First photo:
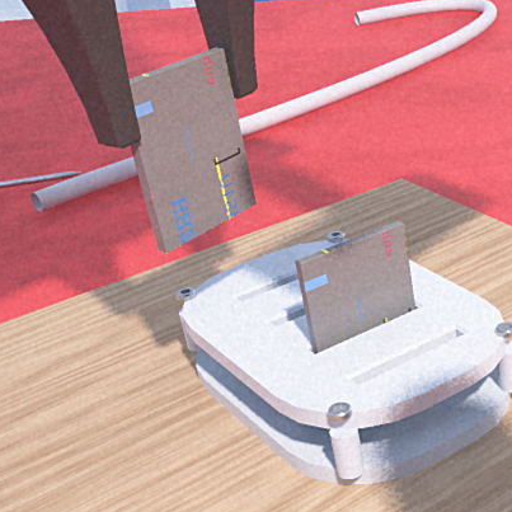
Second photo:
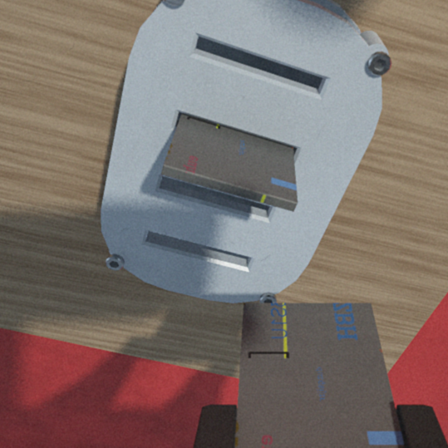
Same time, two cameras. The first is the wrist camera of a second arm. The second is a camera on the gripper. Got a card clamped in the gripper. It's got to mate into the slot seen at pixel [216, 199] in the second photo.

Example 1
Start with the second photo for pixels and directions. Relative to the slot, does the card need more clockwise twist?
Yes.
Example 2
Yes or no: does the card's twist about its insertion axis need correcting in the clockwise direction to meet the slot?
Yes
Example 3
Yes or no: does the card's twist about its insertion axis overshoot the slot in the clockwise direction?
No
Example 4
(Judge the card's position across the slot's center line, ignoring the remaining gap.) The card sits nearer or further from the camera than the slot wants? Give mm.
Further, 7.5 mm.
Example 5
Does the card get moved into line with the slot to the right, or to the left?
left
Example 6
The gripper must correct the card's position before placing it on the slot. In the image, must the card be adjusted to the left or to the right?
To the left
